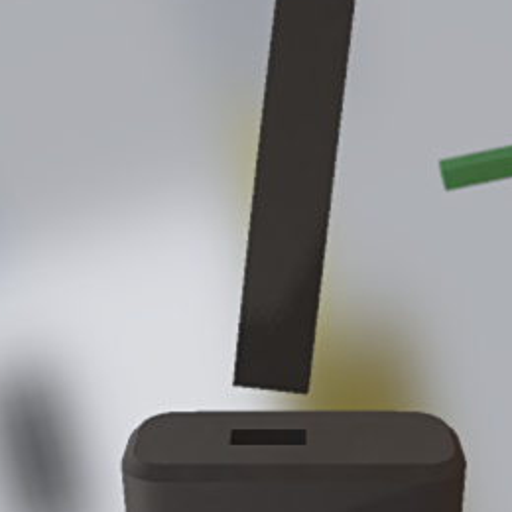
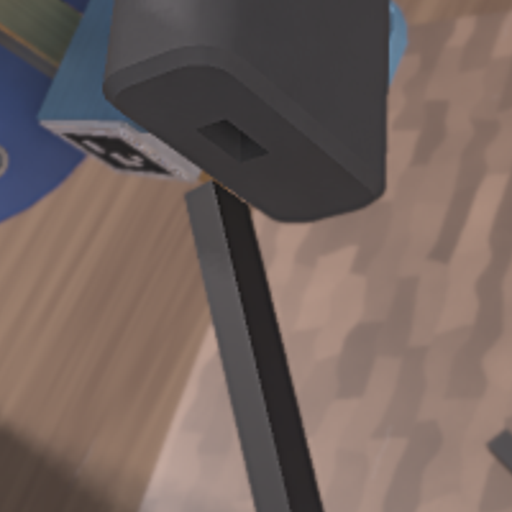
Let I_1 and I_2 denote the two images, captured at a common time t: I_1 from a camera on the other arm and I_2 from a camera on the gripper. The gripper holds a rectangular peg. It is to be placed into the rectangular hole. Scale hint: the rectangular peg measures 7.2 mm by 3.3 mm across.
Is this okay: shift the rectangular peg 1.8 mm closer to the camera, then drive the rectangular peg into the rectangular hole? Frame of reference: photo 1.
Not yet. That move goes the wrong way. Tilt the rectangular peg's tail end 7° left and 14° closer to the camera, pivoting on its leading end. Turn it 4° counterclockwise, as seen from its tail end. Shift the rectangular peg 1.8 mm farther from the camera. Then slide it straight in.
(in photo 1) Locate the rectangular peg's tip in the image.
[271, 388]
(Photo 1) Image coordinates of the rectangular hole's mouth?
[268, 437]
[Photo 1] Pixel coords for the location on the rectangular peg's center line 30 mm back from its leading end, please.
[306, 79]
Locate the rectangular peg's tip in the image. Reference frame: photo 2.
[217, 199]
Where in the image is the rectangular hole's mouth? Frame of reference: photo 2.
[233, 141]
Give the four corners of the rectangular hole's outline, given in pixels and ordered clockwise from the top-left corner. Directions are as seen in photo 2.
[194, 129], [226, 119], [270, 153], [239, 162]
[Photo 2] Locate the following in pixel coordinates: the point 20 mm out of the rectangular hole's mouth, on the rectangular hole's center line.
[220, 323]
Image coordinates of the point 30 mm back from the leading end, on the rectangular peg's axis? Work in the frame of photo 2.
[282, 478]
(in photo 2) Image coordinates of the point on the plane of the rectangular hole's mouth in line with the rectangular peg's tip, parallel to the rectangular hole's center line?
[221, 148]
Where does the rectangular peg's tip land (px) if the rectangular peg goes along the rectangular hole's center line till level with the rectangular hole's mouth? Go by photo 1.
[271, 444]
